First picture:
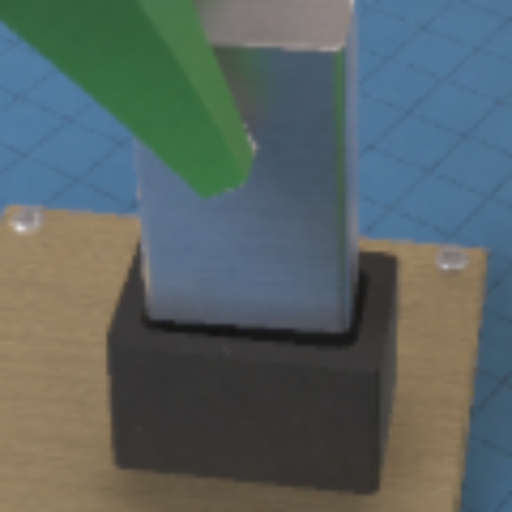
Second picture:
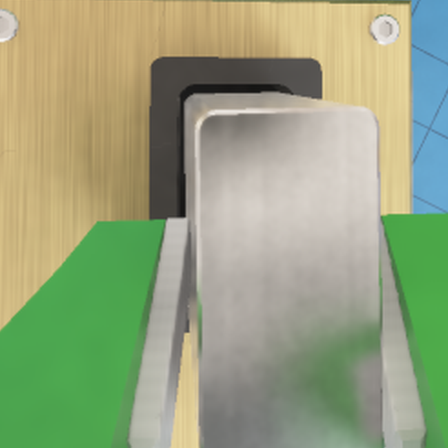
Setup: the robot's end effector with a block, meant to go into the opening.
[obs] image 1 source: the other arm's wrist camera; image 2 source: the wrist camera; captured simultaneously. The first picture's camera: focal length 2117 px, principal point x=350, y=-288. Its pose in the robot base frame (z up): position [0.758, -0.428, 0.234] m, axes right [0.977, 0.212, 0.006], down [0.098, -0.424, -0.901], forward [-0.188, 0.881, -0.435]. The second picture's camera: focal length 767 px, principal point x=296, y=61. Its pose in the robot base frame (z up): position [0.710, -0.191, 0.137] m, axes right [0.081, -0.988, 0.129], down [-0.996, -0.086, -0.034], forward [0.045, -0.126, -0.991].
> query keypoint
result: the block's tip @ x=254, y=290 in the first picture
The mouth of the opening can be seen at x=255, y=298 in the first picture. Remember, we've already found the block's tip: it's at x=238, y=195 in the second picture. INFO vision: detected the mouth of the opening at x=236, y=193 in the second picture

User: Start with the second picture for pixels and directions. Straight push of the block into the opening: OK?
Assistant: Yes. It's lined up and straight, so slide it straight in.
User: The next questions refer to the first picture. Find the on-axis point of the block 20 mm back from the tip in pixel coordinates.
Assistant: x=249, y=181
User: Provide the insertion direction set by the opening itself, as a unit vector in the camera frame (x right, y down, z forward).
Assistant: [-0.01, 0.90, 0.43]
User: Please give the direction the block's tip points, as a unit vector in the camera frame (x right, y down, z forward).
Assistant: [0.01, 0.89, 0.46]
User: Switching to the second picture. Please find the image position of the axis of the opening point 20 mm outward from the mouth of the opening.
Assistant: x=245, y=216
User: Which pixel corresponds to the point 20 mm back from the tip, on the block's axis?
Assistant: x=253, y=222
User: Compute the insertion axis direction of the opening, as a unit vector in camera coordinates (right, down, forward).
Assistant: [-0.13, 0.03, 0.99]
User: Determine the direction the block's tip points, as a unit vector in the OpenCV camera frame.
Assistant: [-0.16, 0.02, 0.99]
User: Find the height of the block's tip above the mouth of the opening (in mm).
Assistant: 1.5
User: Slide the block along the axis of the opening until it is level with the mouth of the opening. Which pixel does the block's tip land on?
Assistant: x=237, y=194
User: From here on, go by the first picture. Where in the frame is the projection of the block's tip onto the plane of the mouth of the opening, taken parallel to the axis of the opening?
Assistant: x=254, y=298
